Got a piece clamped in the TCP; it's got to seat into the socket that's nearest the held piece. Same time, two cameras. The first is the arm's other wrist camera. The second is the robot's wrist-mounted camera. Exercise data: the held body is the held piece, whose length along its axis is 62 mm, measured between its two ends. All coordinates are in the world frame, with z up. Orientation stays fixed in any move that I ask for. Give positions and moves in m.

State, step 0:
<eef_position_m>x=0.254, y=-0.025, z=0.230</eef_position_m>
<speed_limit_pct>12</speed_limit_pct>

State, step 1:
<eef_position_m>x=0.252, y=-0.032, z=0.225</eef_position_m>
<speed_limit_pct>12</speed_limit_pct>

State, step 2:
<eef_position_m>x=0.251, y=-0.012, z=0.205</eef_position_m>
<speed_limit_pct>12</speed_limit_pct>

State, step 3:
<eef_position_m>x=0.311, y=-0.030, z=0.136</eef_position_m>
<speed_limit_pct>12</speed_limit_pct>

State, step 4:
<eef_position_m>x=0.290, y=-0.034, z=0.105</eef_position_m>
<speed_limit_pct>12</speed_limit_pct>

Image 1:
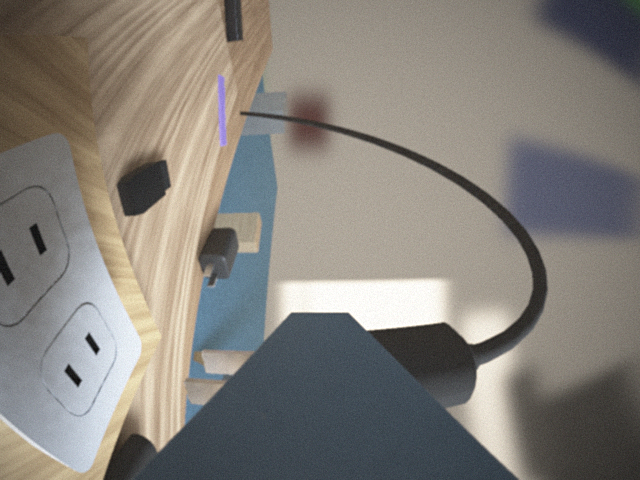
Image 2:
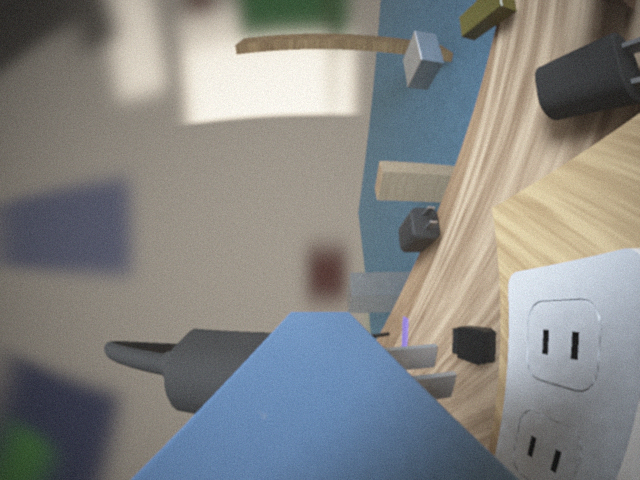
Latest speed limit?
12%
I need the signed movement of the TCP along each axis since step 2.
x=0.039, y=-0.022, z=-0.100
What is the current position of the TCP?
x=0.290, y=-0.034, z=0.105
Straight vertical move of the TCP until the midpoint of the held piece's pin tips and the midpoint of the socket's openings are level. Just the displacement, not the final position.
x=0.000, y=0.000, z=-0.039
